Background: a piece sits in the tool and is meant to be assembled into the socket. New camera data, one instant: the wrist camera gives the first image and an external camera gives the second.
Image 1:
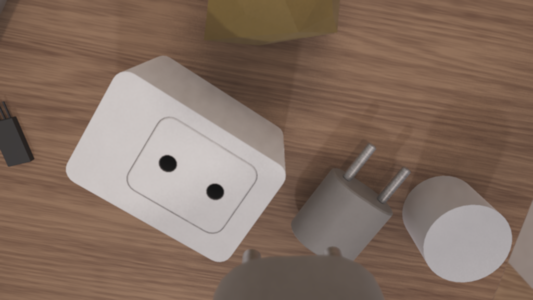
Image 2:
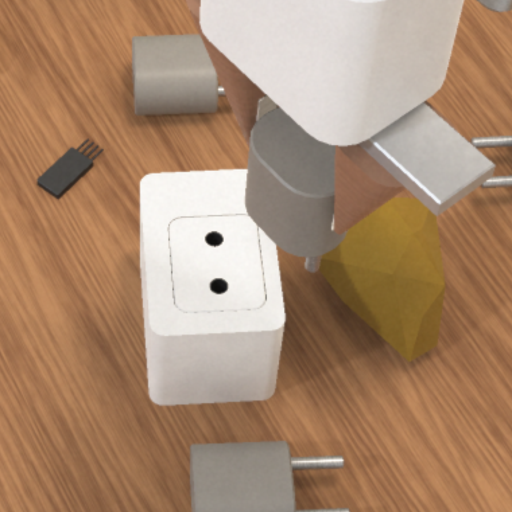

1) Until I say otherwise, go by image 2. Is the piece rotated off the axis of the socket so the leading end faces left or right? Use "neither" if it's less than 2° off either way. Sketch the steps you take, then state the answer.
Leading end at (291, 245)
50 mm back along its center line: (304, 152)
If it were straight, that would be at (304, 148)
The difference has a component of 0.1 px right
At about 3.59 px/mm, that's 0.1 / 3.59 = 0.0 mm
Its tail end leans asin(0.0 / 50) = 0° that way
Final answer: neither

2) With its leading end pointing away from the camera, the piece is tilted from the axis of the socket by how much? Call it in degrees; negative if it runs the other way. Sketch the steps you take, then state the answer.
If it were straight, the piece would be seen about 33° from end-on
It's seen about 32° from end-on
Its tail end leans 33 - 32 = 1° towards the camera, so its leading end points away from the camera
Final answer: 1

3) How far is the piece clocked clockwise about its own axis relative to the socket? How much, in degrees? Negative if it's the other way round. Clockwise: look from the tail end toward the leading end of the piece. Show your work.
Across its leading end, its midline runs from (266, 220) to (316, 271)
Matched to the socket, that would run from (287, 214) to (295, 278)
So it's rolled about 35° counterclockwise
Final answer: -35

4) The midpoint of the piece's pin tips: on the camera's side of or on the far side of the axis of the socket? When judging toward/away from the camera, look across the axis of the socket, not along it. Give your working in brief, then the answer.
Image 2: leading end at (291, 245), socket at (216, 262)
Image 1: leading end at (291, 254), socket at (191, 177)
Let g be the gap along the axis, d the offset away from image 2's camera, and s the offset to the right in image 2
s ≈ 23.3 mm
In image 2 it looks 6.6 mm out along the axis: 0.54 g + 0.84 d - 0.03 s = 6.6
In image 1 it looks 29.1 mm across the axis (right is positive): -0.96 d + 0.28 s = 29.1
Solving: g = 50.1 mm, d = -23.5 mm
Final answer: Camera's side
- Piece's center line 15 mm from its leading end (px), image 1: (295, 295)
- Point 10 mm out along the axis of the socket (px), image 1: (186, 189)
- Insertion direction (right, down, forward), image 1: [0.01, -0.31, 0.95]
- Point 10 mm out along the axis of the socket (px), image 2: (217, 246)
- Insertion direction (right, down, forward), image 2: [-0.01, 0.60, 0.80]
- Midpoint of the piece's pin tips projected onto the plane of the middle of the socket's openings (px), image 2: (279, 329)
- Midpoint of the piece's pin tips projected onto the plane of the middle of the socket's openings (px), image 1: (286, 176)

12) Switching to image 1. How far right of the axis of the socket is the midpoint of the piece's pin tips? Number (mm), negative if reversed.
32.1

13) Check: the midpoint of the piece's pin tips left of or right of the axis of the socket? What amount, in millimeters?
Right, 32.1 mm
